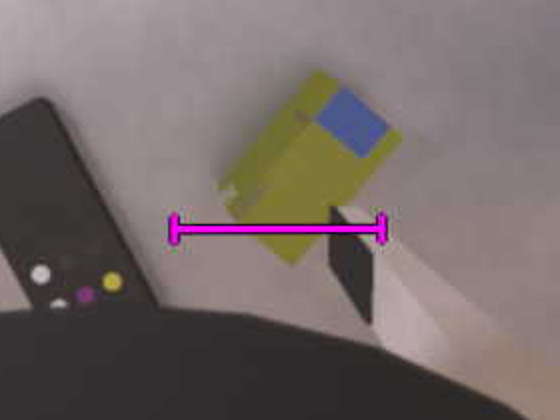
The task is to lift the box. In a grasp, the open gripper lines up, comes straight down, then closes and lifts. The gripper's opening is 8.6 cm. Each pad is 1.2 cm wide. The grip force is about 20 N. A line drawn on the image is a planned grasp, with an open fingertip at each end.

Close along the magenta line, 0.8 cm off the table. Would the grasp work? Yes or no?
No
